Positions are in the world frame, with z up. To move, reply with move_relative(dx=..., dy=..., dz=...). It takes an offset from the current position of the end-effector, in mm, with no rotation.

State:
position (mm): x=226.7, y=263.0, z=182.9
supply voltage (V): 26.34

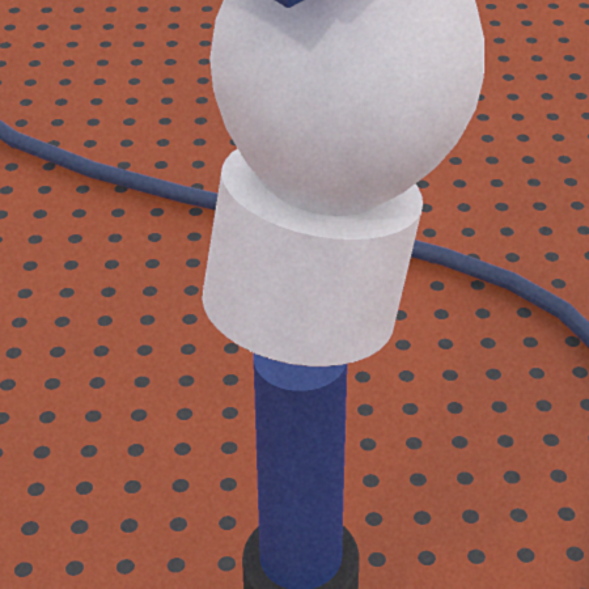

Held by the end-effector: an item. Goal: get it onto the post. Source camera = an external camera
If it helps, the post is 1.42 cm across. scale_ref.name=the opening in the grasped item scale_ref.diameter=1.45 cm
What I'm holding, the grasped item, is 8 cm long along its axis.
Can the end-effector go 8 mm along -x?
move_relative(dx=-8.0, dy=0.0, dz=0.0)
